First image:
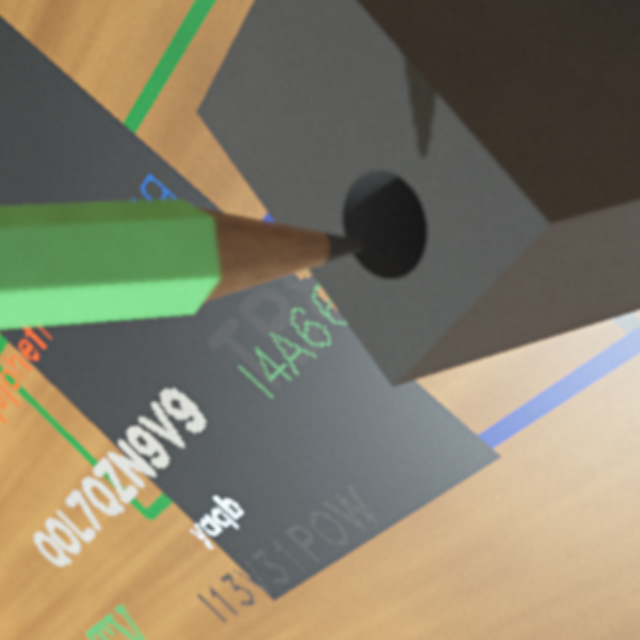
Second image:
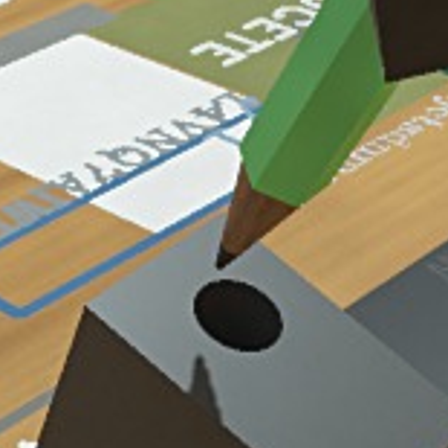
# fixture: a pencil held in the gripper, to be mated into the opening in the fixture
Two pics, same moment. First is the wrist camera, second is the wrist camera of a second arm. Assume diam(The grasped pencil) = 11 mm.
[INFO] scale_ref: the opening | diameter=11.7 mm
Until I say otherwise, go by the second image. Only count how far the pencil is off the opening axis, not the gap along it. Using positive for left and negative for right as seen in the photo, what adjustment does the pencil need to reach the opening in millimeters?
-4.6 mm
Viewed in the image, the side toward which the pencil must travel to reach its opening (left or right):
Right
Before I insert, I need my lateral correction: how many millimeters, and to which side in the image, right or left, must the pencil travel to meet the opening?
4.6 mm, right
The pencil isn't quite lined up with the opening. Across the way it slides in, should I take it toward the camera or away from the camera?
away
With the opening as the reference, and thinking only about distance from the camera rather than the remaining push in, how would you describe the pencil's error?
Closer to the camera than the target
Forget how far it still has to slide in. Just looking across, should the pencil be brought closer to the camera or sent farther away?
farther away
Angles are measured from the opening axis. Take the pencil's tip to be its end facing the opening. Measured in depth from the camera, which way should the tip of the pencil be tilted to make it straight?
Toward the camera
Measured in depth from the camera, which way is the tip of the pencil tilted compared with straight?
Away from the camera
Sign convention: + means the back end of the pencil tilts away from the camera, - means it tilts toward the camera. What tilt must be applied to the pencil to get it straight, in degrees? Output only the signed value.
+7
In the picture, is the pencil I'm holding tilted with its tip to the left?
Yes
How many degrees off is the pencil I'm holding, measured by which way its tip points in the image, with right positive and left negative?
-6°
